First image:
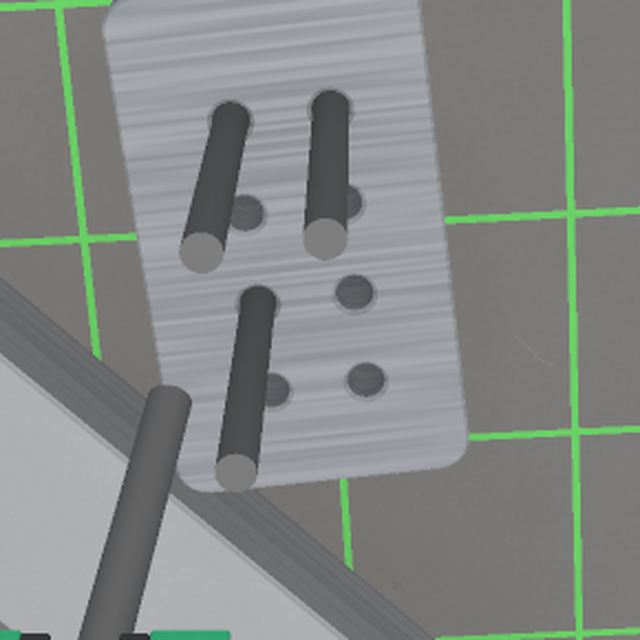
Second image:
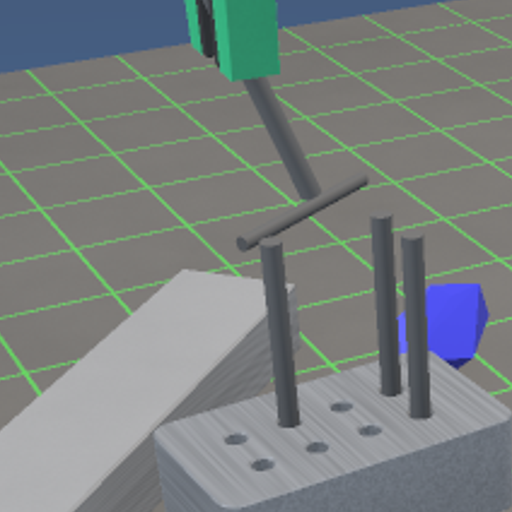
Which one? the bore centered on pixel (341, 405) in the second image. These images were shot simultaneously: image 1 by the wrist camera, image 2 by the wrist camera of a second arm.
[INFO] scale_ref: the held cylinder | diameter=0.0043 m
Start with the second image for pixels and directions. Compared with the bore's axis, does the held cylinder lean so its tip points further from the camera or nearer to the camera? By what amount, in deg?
0°

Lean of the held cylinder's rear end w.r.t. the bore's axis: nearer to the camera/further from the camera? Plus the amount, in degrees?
0°

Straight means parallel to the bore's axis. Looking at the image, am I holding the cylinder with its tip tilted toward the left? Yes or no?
No

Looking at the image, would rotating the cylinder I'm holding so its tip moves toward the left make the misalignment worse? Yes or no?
No

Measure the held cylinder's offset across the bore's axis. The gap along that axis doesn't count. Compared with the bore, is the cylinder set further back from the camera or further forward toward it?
Further back

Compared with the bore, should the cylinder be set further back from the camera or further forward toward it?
Further forward

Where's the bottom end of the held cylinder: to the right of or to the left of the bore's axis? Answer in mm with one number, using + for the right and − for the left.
-2.4

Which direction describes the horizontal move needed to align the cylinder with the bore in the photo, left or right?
Right
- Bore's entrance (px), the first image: (244, 214)
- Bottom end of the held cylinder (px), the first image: (169, 400)
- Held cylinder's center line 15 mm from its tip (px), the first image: (134, 529)
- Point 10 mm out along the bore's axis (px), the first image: (239, 247)
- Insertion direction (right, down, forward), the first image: [0.00, -0.28, 0.96]
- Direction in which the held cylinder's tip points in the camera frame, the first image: [0.11, -0.58, 0.81]
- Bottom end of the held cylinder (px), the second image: (311, 195)
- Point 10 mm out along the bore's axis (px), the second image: (337, 362)
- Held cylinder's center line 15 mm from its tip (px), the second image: (277, 124)
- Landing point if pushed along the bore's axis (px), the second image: (329, 397)
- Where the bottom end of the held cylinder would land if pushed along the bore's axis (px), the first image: (209, 222)

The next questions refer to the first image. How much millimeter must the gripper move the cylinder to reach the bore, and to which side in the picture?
4.0 mm to the right
